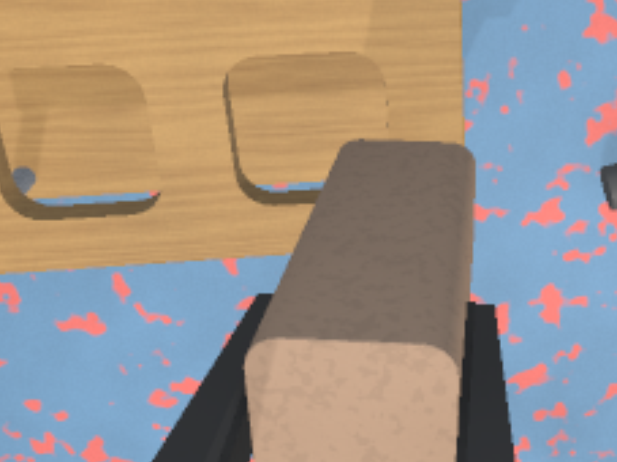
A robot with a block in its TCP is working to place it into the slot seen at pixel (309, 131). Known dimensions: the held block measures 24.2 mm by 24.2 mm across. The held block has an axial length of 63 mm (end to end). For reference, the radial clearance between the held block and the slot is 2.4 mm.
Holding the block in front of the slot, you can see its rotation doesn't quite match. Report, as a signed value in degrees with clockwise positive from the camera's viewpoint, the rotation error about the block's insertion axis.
+3 degrees
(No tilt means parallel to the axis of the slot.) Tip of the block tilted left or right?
Right
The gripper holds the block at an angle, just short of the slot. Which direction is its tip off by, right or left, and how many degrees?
Right, 8 degrees
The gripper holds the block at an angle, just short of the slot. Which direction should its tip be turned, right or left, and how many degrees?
Left, 8 degrees
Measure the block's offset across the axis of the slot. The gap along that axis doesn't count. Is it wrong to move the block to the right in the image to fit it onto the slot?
Yes
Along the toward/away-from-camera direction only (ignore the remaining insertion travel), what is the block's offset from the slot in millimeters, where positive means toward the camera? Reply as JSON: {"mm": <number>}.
{"mm": -8.6}
